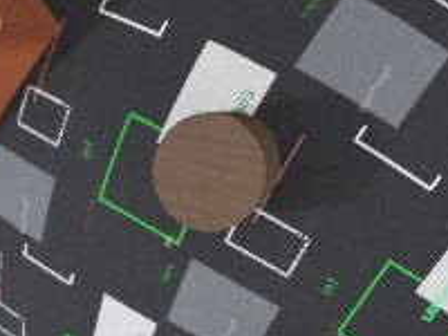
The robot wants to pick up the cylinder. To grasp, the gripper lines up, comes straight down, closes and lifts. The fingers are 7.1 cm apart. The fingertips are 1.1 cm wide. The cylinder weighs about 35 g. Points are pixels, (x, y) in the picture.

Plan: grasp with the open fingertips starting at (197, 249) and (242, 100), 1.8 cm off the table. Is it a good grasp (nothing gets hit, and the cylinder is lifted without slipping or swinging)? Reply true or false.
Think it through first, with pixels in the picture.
Way in: clear.
The fingers overlap it by 1.1 cm from their tips.
Width at the pads: 5.0 cm
Once gripped, the pads press on it head-on.
Weight: about 35 g
Center of mass: (218, 167), 0.2 cm horizontally from the middle of where it's gripped
The pads can hold that.
Answer: true
